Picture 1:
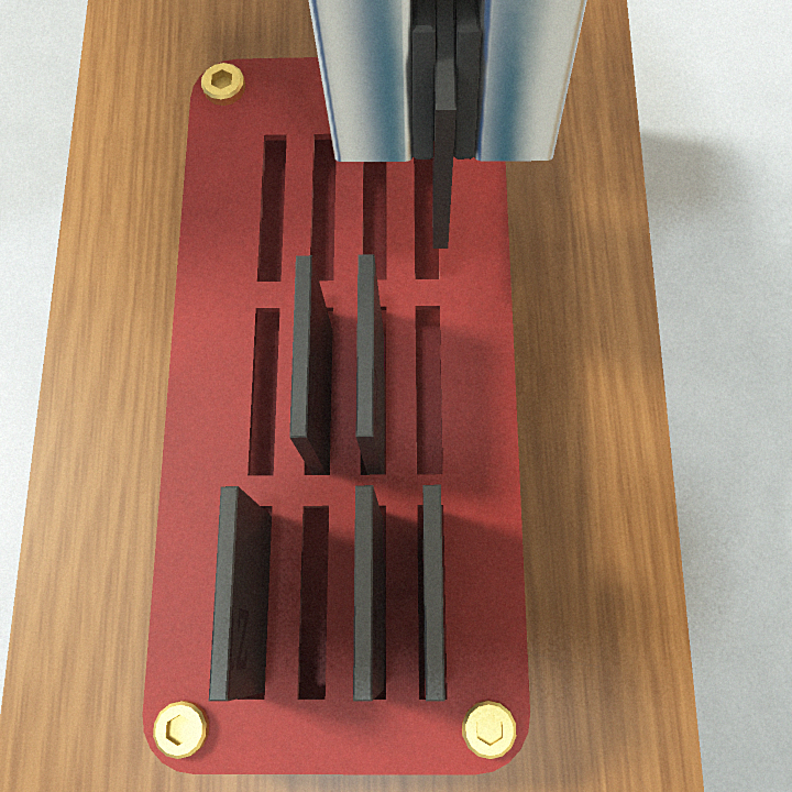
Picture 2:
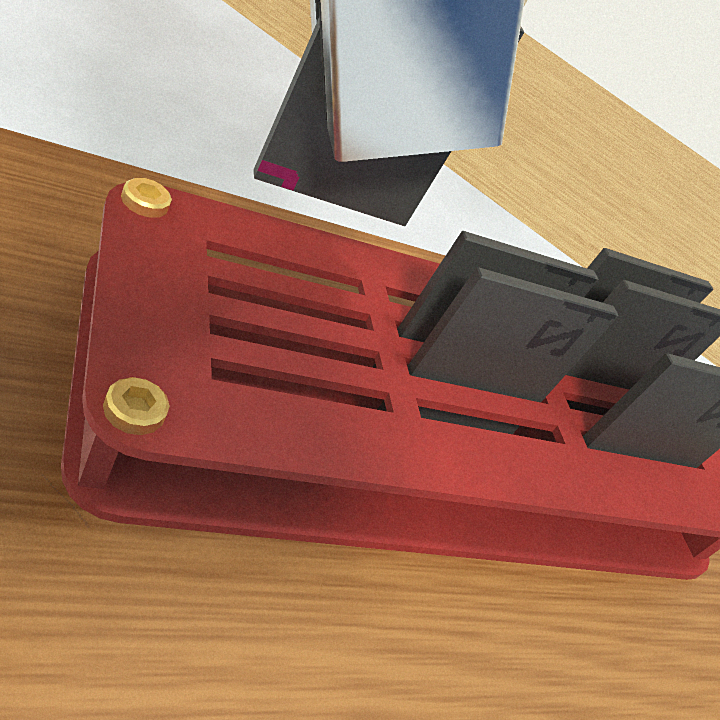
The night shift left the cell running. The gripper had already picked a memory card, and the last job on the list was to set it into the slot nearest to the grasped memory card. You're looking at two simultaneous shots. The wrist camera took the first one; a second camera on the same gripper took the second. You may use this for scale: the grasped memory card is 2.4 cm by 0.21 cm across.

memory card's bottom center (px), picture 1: (440, 171)
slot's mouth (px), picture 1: (426, 203)
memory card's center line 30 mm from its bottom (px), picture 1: (444, 22)
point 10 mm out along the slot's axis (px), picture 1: (426, 168)
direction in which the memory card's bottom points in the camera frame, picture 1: [0.03, 0.28, 0.96]
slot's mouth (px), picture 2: (288, 268)
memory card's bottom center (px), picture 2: (331, 200)
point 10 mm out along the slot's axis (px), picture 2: (314, 217)
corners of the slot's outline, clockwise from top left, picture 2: (206, 240), (361, 280), (365, 295), (206, 255)
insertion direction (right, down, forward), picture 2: [-0.42, 0.66, 0.62]
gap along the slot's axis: 12.4 mm
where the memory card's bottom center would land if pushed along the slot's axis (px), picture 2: (299, 263)
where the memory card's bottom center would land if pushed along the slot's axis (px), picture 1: (438, 214)

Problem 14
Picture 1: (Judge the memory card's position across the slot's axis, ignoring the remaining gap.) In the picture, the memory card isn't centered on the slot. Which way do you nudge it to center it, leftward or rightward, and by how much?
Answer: Leftward, 1.9 mm

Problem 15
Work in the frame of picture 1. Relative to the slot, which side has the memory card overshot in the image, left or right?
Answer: Right

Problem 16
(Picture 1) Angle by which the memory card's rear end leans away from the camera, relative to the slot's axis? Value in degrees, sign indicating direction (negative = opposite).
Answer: -1

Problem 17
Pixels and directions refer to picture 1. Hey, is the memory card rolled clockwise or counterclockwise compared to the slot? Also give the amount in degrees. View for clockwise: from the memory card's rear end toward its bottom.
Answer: clockwise, 1°

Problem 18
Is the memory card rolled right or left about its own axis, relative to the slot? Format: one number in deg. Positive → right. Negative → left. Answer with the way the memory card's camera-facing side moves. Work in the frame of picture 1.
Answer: -1

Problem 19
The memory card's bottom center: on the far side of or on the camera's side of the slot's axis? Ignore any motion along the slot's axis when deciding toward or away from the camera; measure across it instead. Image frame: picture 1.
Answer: camera's side

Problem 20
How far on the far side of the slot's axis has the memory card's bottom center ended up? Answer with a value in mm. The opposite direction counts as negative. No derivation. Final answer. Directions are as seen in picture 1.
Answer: -1.9

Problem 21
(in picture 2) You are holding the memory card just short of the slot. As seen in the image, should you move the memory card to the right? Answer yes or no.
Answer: No

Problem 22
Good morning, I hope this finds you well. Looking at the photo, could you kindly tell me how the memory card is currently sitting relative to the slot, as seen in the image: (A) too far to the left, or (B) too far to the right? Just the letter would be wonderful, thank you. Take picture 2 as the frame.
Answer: B
